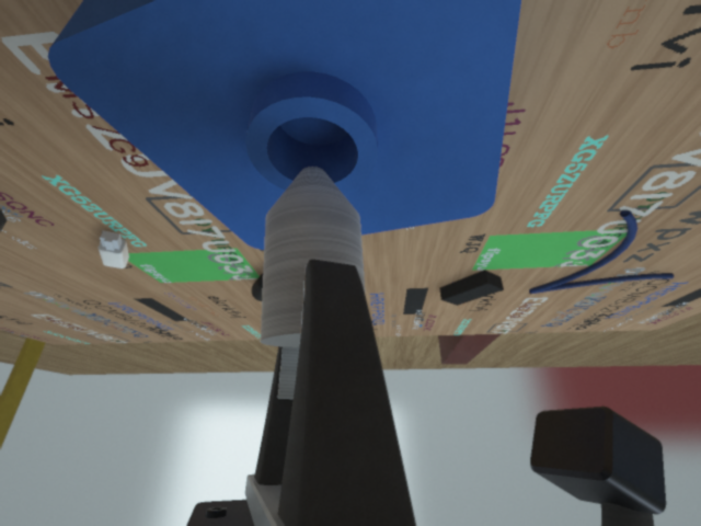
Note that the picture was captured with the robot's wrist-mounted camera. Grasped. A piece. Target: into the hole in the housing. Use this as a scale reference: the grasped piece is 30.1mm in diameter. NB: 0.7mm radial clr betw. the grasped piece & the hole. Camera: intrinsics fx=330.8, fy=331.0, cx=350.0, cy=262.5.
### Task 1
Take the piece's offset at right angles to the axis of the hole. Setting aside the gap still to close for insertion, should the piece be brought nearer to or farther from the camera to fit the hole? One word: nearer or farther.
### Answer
nearer
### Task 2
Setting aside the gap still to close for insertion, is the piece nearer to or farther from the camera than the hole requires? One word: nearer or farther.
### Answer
farther
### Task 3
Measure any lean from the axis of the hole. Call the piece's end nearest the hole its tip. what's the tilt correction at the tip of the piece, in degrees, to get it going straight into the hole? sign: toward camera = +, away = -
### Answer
-6.5°
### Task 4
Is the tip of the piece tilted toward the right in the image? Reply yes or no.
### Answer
no
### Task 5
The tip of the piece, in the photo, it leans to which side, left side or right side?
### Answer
left
